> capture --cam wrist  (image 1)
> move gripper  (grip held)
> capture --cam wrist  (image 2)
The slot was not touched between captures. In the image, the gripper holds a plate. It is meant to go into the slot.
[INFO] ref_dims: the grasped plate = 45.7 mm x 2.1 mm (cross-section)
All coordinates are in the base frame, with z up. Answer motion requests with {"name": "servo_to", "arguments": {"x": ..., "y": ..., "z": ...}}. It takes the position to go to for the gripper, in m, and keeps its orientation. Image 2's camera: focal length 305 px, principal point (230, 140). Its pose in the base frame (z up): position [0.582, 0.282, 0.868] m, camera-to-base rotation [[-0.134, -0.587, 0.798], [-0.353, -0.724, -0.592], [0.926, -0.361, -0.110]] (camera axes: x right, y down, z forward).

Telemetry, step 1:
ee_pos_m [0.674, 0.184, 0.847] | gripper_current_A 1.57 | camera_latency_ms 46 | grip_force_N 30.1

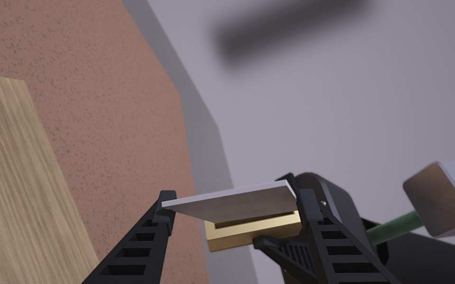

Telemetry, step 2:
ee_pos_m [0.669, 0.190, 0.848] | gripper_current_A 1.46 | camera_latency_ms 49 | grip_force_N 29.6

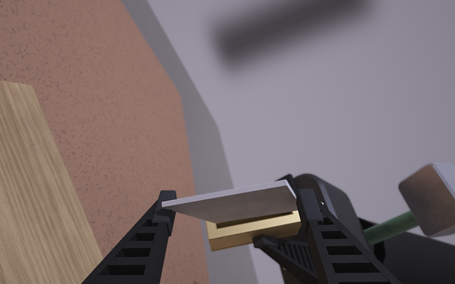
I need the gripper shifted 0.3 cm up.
{"name": "servo_to", "arguments": {"x": 0.669, "y": 0.190, "z": 0.851}}
